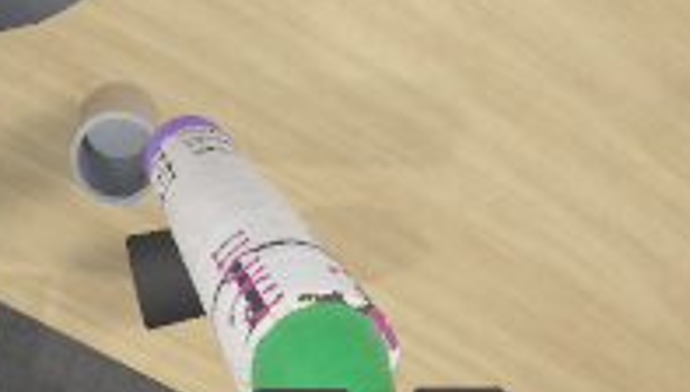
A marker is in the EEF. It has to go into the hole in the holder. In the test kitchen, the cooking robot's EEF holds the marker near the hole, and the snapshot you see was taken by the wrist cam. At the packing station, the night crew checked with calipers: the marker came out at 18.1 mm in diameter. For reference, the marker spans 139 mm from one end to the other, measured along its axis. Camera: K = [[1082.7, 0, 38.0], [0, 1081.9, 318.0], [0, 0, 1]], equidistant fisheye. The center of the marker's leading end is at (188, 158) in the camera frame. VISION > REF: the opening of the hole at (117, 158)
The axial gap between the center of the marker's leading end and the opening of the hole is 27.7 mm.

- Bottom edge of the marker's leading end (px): (186, 196)
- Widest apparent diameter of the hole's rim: 82 px
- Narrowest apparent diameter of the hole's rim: 79 px
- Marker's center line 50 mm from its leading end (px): (229, 223)
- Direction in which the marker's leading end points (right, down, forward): [0.00, -0.35, 0.94]
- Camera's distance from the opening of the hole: 24.9 cm
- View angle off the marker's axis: 14 deg
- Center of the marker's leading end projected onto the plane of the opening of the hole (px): (181, 132)
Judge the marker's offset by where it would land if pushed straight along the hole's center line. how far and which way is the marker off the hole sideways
14.5 mm right
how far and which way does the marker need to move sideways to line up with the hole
14.5 mm left
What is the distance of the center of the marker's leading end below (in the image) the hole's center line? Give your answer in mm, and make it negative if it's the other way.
-6.4
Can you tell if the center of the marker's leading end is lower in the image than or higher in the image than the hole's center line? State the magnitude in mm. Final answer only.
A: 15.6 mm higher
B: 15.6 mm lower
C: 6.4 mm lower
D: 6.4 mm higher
D
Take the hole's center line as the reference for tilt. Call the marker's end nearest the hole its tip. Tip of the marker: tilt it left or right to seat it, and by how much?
Right by 5°
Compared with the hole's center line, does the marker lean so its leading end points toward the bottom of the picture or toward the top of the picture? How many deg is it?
0 deg
